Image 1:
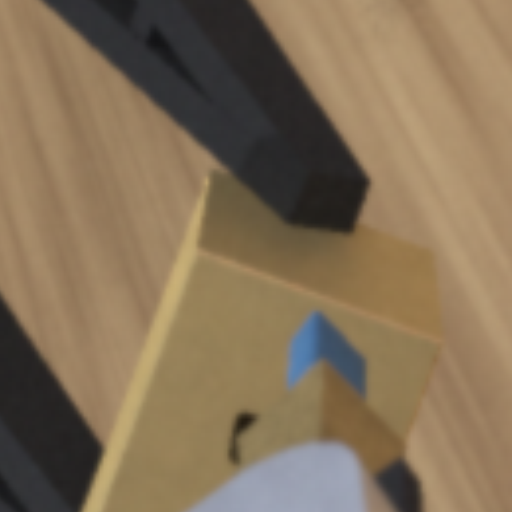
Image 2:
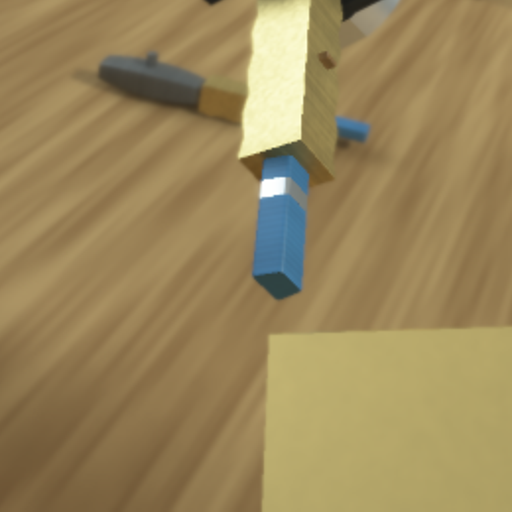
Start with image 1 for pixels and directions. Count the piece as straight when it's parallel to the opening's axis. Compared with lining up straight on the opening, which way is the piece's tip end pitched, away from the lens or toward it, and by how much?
Toward the lens, 2°

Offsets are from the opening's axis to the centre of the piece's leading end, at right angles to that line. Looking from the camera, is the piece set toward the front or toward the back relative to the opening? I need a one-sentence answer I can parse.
It is set toward the front.

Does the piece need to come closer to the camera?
No.

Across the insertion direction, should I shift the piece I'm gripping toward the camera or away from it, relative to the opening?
I should shift it away from the camera.

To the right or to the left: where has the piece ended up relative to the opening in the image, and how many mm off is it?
To the right, 3 mm

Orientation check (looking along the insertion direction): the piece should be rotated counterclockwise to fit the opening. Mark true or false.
True

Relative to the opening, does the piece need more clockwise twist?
No.

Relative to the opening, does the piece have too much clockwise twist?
Yes.
